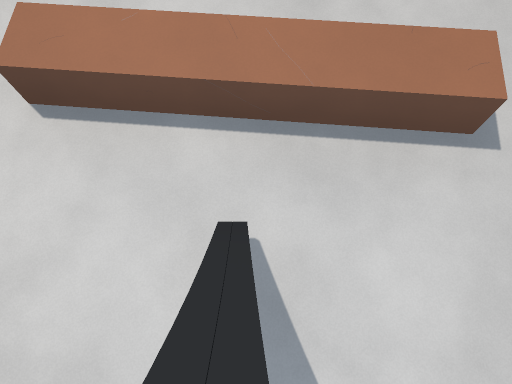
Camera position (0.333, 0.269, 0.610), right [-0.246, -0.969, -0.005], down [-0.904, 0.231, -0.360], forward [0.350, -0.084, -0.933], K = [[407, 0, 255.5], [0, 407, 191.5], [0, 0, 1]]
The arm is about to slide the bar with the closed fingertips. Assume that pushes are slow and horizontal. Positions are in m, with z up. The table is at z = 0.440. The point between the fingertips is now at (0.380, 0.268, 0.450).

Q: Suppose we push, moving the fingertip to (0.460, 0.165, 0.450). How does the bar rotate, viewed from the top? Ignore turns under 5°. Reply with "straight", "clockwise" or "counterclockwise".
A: counterclockwise

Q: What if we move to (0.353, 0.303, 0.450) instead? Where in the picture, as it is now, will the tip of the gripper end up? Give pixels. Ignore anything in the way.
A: (156, 315)

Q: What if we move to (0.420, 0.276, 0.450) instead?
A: (194, 147)

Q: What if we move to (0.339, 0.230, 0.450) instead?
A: (353, 304)

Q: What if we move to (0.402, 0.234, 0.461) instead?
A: (298, 150)
